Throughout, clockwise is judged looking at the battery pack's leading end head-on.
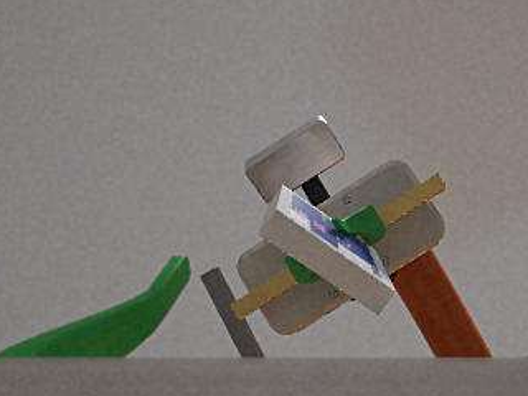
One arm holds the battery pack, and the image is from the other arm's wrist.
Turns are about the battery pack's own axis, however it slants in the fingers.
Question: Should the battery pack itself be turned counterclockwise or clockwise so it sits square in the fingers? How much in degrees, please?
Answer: clockwise, 21°

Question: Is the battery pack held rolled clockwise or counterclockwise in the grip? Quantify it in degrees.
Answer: counterclockwise, 21°
